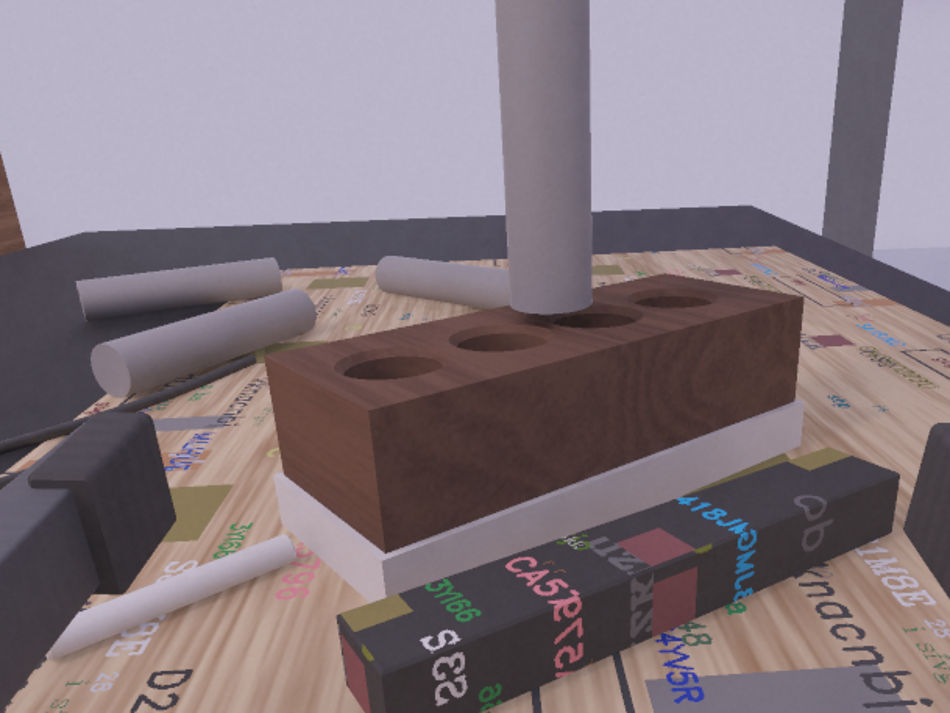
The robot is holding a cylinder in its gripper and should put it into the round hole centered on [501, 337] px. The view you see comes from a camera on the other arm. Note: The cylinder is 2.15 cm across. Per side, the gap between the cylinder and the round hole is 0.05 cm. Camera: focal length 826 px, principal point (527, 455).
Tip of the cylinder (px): (551, 303)
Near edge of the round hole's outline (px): (500, 349)
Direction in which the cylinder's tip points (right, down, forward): [0.04, 0.91, 0.41]
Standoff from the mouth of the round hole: 4.5 mm
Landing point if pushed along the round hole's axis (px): (551, 320)
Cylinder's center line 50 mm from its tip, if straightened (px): (545, 95)
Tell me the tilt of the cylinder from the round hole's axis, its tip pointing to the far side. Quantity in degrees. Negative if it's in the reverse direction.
2
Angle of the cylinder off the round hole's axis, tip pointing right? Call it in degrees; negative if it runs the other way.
0
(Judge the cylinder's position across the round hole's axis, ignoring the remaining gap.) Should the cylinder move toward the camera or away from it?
toward
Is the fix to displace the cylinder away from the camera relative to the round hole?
No
